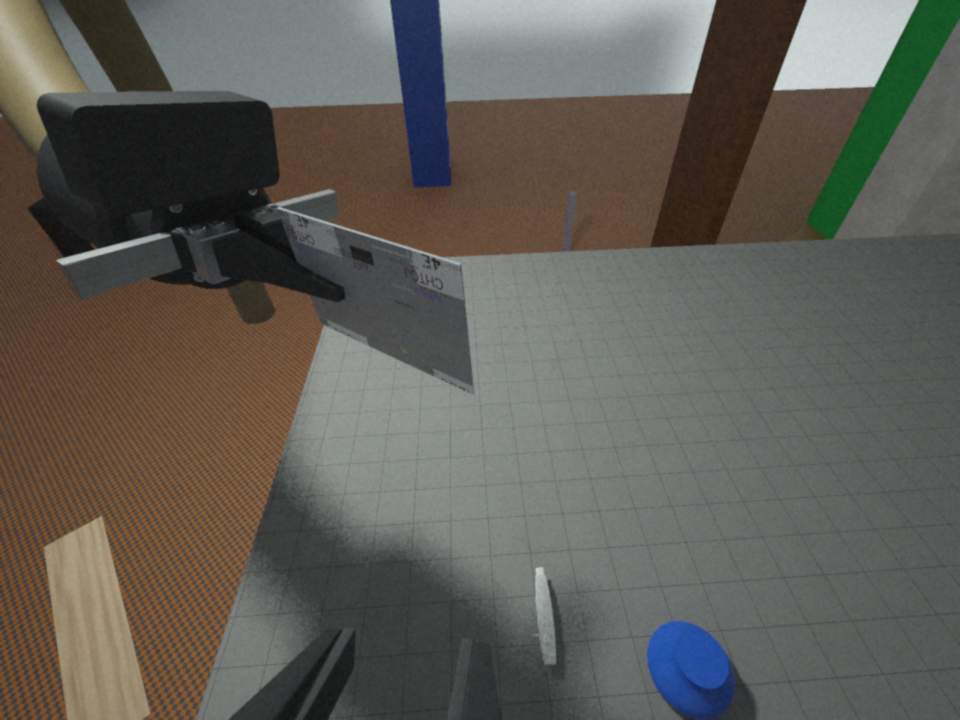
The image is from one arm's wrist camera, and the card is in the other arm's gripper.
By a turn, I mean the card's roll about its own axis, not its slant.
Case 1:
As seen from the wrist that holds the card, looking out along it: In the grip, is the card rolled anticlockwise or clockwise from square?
Clockwise
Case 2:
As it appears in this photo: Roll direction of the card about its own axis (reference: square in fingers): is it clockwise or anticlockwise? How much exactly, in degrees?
Anticlockwise, 7.8°
